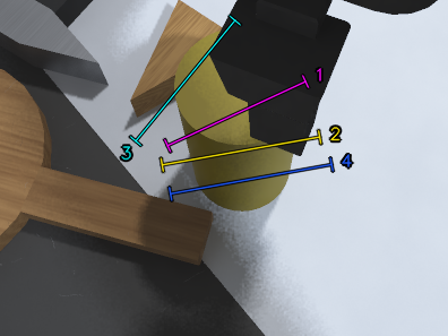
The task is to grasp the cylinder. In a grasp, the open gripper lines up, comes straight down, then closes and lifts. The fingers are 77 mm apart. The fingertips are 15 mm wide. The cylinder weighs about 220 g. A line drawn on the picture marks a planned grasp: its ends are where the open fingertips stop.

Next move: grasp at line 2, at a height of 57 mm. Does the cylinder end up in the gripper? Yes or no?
Yes
